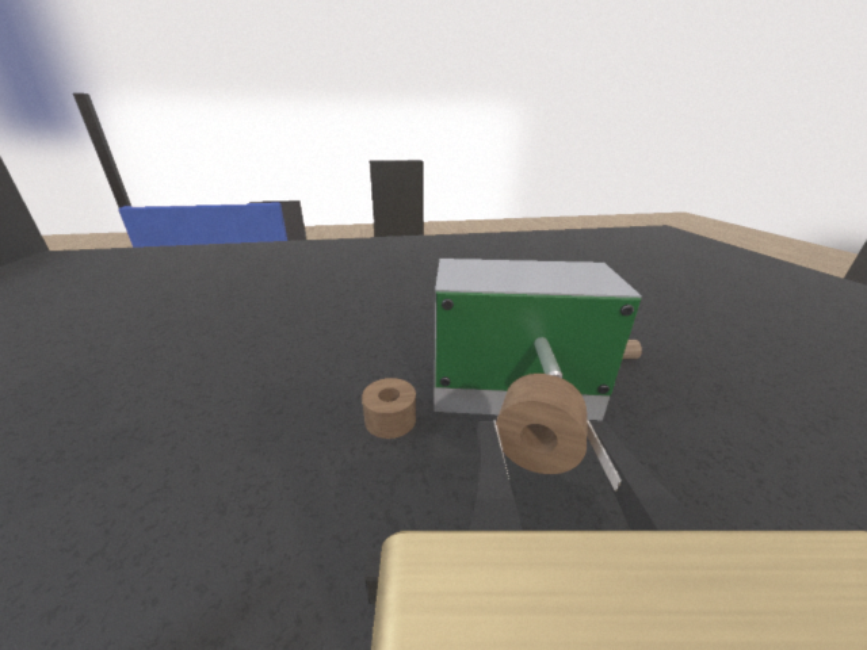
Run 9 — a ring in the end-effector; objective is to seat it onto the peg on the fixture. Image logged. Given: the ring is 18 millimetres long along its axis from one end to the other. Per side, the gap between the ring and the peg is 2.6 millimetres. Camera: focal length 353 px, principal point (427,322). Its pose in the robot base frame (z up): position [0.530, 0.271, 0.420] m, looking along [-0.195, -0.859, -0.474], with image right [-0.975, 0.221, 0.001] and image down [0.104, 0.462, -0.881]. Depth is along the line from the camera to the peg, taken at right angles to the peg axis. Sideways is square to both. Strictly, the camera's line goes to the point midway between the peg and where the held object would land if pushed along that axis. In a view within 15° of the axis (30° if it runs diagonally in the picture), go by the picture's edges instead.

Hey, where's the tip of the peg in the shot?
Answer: (555,378)
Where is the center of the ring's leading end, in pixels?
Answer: (544,407)
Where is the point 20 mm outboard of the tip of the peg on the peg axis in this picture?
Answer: (568,411)
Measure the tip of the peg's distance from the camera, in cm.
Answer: 16.1 cm
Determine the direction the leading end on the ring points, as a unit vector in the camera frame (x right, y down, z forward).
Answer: [0.38, -0.37, 0.85]
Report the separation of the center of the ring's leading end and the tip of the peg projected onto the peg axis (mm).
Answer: 21 mm
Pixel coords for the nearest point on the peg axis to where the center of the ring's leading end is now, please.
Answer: (568,412)
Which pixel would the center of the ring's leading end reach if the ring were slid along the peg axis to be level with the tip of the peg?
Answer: (533,373)
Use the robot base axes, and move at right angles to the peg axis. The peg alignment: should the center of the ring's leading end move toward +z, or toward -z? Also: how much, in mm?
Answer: -z, 2 mm
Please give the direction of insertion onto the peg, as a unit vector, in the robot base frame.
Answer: [-0.29, -0.96, 0.00]
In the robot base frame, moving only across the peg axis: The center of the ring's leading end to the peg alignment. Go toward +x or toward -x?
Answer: -x
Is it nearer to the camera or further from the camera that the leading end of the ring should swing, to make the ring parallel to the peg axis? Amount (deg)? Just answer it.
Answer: nearer, 12 degrees
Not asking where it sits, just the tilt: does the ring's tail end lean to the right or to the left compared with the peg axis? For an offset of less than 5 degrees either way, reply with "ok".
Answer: left
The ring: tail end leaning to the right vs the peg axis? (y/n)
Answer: no
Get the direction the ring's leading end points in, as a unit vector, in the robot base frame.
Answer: [-0.58, -0.81, -0.08]
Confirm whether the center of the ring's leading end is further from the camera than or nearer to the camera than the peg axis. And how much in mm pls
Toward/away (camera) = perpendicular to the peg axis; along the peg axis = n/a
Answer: nearer, 6 mm
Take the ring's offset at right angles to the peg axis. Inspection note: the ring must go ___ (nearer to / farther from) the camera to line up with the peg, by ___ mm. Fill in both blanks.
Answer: Farther from, 6 mm
